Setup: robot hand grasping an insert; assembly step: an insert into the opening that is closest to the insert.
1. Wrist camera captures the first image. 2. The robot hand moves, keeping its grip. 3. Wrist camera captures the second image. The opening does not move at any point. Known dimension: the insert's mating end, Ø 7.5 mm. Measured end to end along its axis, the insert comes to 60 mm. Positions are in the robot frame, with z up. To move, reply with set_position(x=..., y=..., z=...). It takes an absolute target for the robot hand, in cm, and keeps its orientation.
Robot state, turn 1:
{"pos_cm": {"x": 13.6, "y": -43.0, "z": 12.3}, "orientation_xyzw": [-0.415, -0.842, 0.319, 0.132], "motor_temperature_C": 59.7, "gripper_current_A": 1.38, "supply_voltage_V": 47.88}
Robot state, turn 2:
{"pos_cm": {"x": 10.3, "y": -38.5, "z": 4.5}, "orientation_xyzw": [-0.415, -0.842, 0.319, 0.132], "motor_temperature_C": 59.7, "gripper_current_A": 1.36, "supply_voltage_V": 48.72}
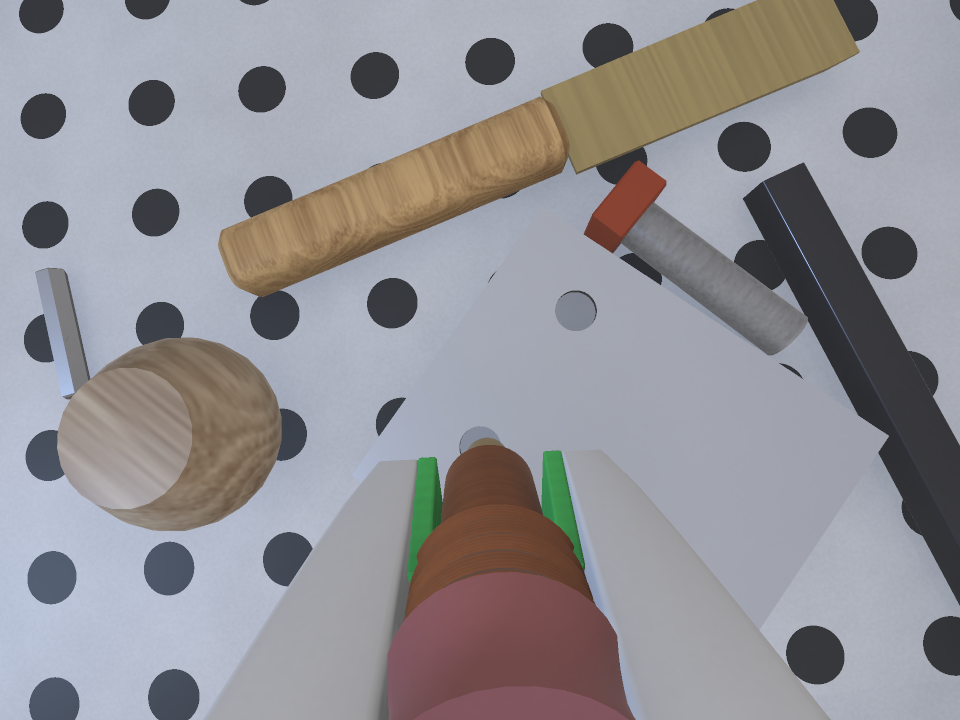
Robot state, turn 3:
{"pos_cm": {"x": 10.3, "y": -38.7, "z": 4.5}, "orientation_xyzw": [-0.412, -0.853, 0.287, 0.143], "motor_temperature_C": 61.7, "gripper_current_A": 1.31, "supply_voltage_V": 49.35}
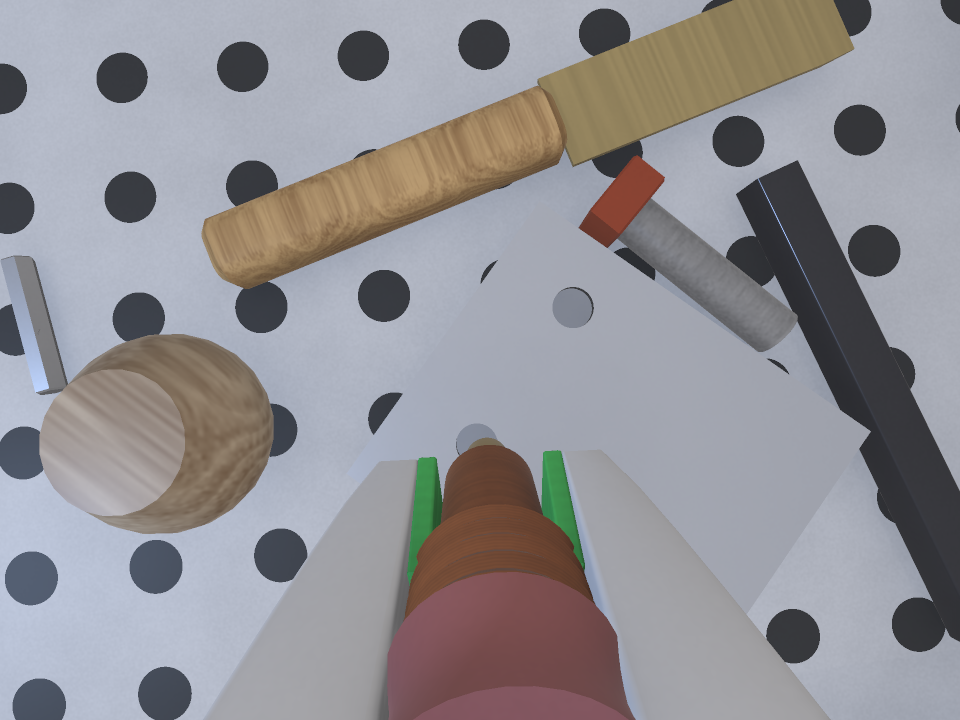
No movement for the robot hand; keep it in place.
set_position(x=10.3, y=-38.7, z=4.5)
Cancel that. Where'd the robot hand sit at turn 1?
{"x": 13.6, "y": -43.0, "z": 12.3}
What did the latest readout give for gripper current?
1.31 A
